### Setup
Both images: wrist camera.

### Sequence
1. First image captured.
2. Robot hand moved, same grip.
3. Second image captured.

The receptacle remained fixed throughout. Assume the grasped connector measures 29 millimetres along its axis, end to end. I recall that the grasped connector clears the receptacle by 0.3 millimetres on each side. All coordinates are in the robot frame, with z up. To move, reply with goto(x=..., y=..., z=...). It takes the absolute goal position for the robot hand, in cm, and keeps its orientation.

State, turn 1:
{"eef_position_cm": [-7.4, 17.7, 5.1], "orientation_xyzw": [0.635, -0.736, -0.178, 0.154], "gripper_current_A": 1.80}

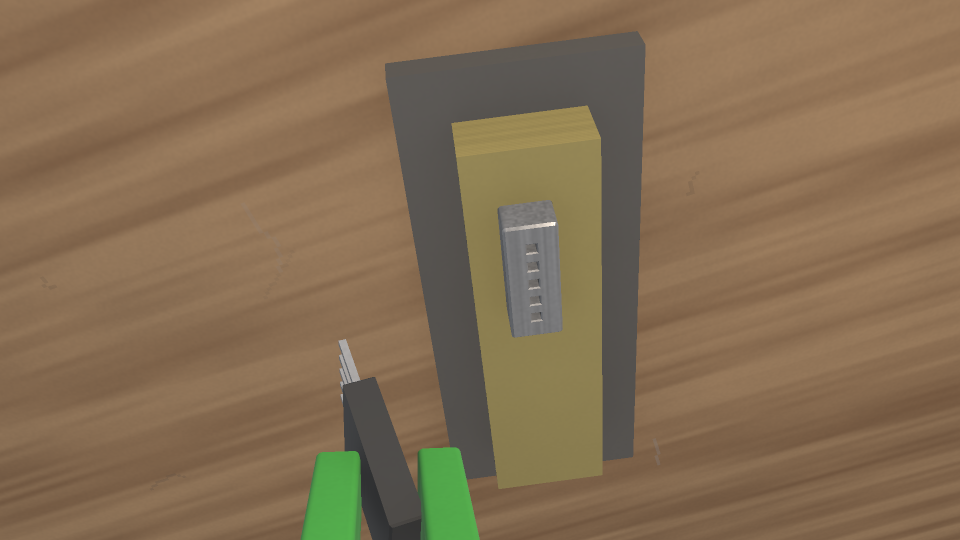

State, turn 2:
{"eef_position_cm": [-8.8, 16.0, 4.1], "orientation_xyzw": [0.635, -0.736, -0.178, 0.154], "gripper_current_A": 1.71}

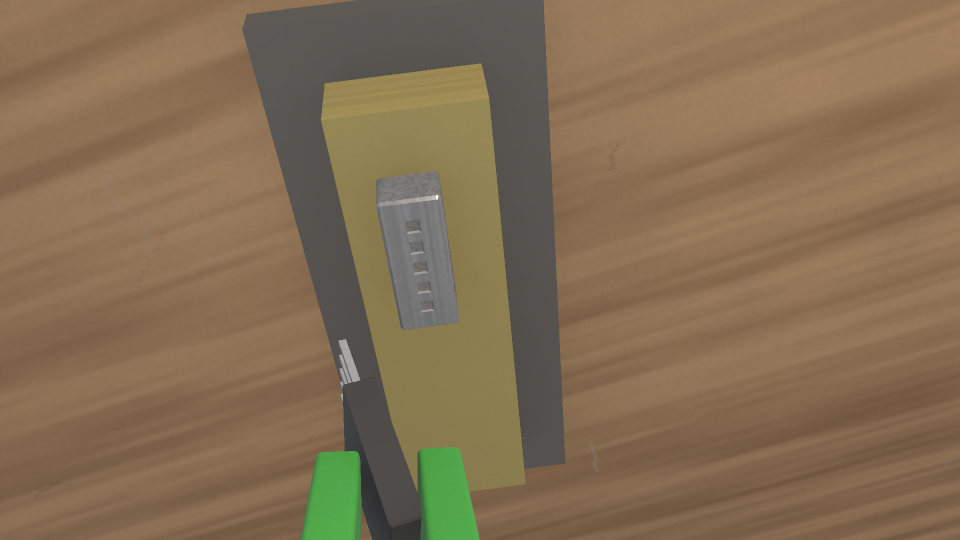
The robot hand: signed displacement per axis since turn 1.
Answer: [-1.4, -1.7, -1.0]

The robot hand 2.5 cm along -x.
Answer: goto(x=-11.3, y=16.0, z=4.1)

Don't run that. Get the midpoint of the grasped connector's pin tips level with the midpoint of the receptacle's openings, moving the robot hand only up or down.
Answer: goto(x=-8.8, y=16.0, z=3.9)
